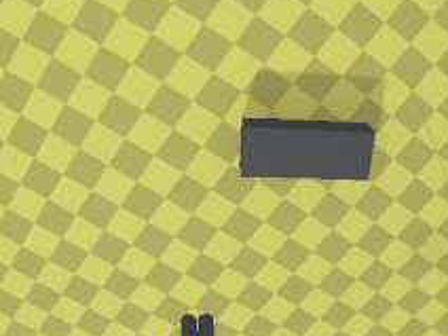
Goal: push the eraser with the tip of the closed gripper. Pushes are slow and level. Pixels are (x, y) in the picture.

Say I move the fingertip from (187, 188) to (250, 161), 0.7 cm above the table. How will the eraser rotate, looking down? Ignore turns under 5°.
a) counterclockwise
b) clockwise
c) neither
c
